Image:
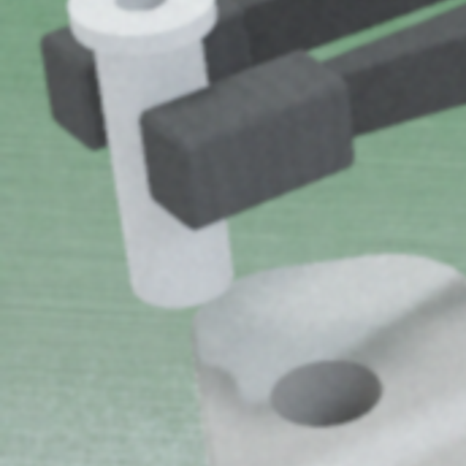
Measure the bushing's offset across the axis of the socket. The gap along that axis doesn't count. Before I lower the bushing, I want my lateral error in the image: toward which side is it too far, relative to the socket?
The left.
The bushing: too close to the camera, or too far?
Too far
